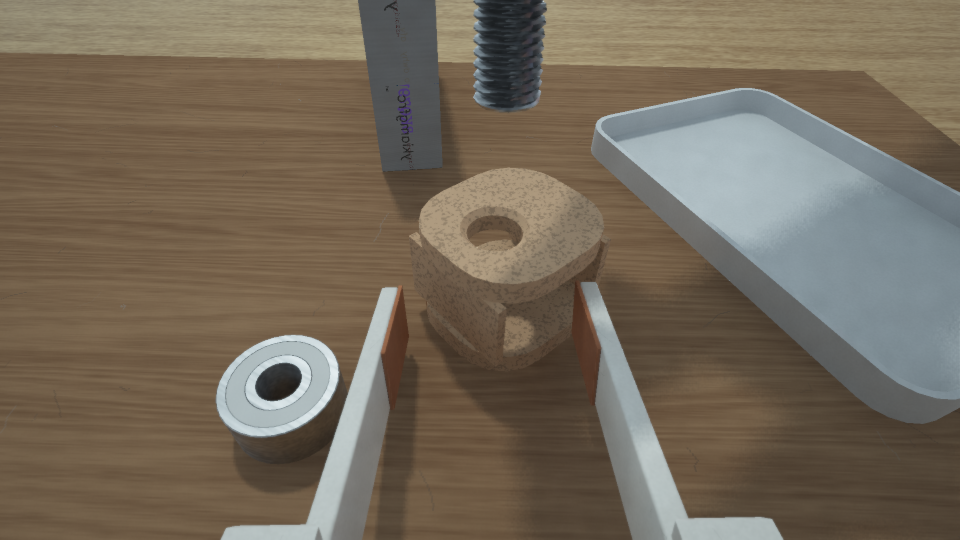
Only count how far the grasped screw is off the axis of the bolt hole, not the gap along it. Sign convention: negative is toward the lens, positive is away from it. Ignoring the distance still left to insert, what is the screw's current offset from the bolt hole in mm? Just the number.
-2

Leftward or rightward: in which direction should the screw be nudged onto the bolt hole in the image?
Leftward

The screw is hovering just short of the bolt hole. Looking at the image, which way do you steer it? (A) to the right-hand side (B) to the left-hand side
B

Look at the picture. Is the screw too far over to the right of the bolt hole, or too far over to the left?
right

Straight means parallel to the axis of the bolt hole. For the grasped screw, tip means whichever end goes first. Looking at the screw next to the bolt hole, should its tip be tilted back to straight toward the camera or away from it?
Its tip should be tilted back away from the camera.

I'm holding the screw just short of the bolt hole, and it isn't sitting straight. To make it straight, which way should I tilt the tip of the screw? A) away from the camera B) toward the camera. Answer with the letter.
A

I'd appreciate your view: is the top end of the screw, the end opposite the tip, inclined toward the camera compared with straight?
No
